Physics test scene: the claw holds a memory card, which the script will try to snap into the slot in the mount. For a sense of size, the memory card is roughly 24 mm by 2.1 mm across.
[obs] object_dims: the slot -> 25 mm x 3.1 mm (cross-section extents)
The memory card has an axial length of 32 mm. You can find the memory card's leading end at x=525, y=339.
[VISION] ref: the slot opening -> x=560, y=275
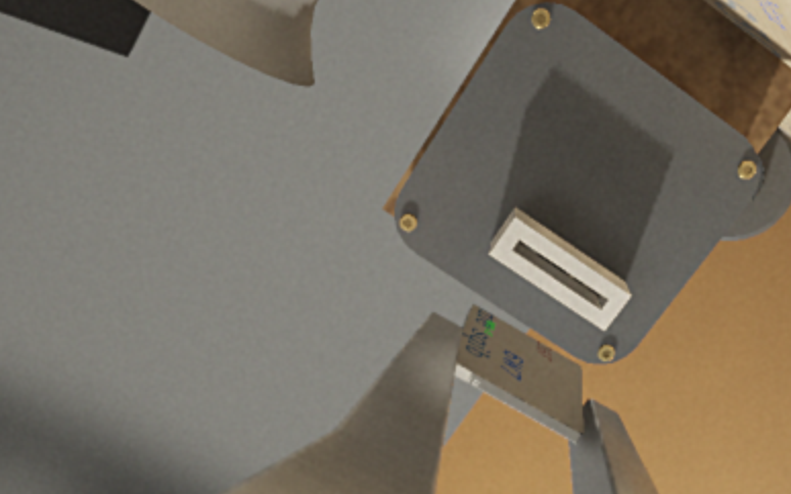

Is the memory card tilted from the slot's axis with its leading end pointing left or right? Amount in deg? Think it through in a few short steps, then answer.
Leading end at x=525, y=339
30 mm back along its center line: x=515, y=397
If it were straight, that would be at x=526, y=400
The difference has a component of 10.3 px left
At about 6.27 px/mm, that's 10.3 / 6.27 = 1.6 mm
Its rear end leans asin(1.6 / 30) = 3° that way, so its leading end points right
Answer: 3 degrees right

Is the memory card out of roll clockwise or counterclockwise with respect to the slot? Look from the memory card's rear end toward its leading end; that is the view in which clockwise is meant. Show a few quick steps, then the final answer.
Across its leading end, its midline runs from x=470, y=307 to x=579, y=370
Matched to the slot, that would run from x=472, y=304 to x=576, y=373
So it's rolled about 4° counterclockwise
Answer: counterclockwise

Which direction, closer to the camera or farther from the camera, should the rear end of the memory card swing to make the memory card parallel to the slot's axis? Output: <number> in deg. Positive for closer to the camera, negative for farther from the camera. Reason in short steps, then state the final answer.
If it were straight, the memory card would be seen about 19° from end-on
It's seen about 18° from end-on
Its rear end leans 19 - 18 = 1° closer to the camera, so its leading end points farther from the camera
Answer: -1

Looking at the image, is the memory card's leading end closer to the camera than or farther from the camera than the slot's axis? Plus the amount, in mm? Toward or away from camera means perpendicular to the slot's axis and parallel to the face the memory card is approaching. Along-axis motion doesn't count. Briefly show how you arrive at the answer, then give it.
Leading end at x=525, y=339, slot at x=560, y=275
Gap along the axis ≈ 35.9 mm
Pushed straight in, it lands at x=524, y=287
Its miss has a component of 9.3 px farther from the camera
Scale that way ≈ 4.25 px/mm
Offset = 9.3 / 4.25 = 2.2 mm
Answer: 2.2 mm farther
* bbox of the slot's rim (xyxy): [511, 239, 609, 310]
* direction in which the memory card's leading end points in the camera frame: [0.06, -0.33, 0.94]
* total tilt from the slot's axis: 3 degrees
